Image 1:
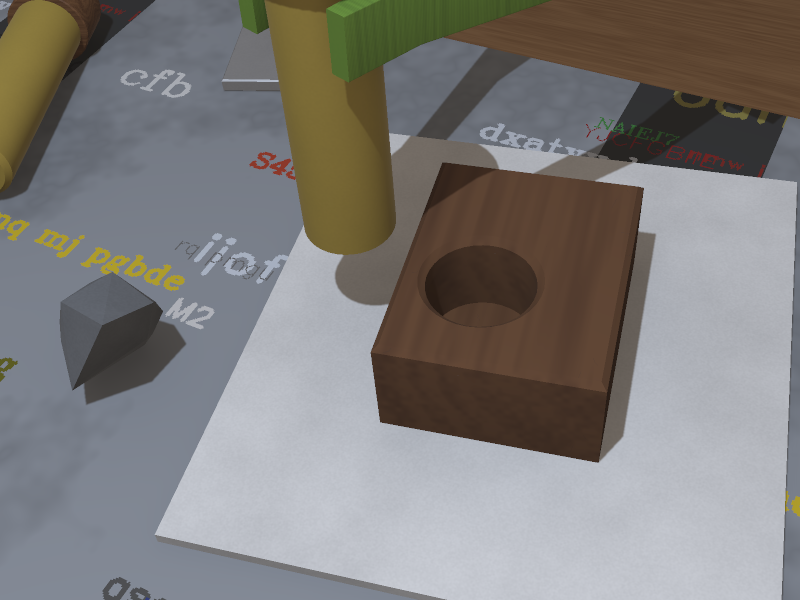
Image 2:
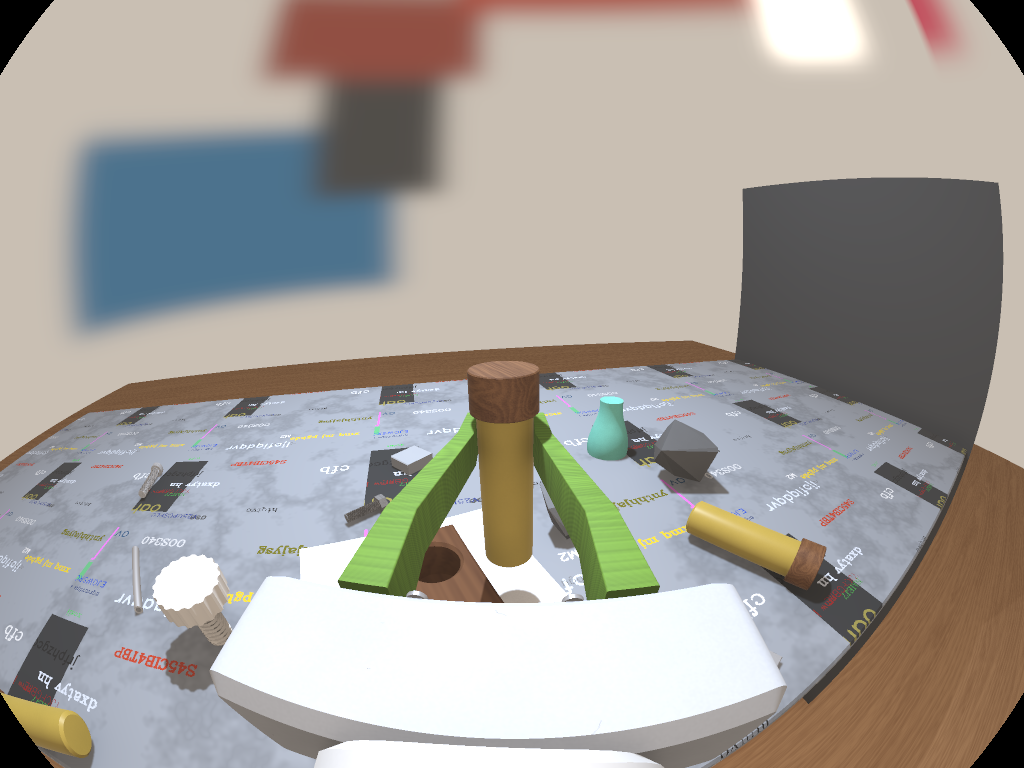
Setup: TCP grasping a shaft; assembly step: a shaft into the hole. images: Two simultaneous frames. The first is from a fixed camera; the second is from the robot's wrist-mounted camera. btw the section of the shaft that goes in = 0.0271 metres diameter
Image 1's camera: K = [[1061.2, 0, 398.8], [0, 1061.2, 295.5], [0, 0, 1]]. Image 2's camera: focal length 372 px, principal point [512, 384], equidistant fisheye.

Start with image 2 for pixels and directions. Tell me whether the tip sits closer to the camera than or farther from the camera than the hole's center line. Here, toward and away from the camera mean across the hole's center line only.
Farther
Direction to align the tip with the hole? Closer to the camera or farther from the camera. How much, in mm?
Closer, 1.7 mm
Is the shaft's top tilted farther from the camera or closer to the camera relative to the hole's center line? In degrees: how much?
Farther, 1 degree
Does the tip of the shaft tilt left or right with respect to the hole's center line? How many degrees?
Right, 1 degree
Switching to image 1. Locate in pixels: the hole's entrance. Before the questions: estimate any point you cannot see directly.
[480, 279]
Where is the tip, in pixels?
[350, 226]
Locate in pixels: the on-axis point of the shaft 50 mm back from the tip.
[332, 88]
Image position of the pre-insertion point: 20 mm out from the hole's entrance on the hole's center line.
[479, 227]
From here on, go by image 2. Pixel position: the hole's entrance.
[433, 561]
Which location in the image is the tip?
[509, 553]
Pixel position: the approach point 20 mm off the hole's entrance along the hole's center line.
[428, 535]
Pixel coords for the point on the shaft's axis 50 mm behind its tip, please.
[506, 481]
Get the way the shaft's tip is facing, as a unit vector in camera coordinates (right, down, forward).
[0.02, 0.96, 0.28]
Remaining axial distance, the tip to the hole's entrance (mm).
0.4 mm
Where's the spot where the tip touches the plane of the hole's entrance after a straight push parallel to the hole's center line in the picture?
[509, 554]
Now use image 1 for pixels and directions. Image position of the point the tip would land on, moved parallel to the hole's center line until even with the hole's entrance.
[350, 227]
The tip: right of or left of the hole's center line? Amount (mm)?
Left, 35.8 mm
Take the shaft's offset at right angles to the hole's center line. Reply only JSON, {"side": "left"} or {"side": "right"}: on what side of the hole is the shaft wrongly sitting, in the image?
{"side": "left"}
